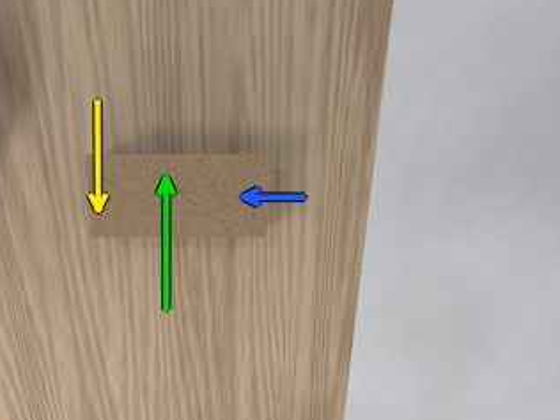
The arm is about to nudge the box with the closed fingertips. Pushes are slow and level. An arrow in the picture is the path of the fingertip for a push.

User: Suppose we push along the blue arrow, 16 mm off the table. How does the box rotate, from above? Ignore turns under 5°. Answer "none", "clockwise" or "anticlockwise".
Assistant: none
